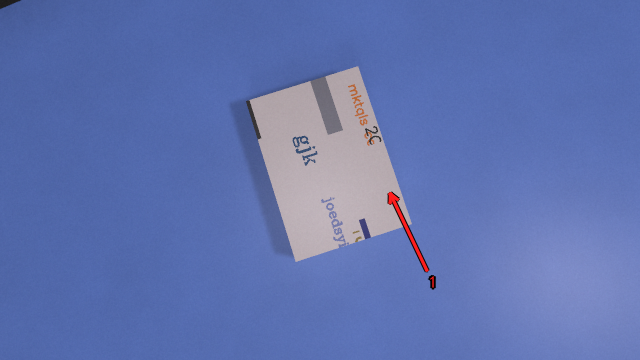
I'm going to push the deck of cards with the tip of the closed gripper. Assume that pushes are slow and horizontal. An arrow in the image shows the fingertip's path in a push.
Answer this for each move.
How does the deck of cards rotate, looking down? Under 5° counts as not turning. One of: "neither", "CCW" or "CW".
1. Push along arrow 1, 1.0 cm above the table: CCW
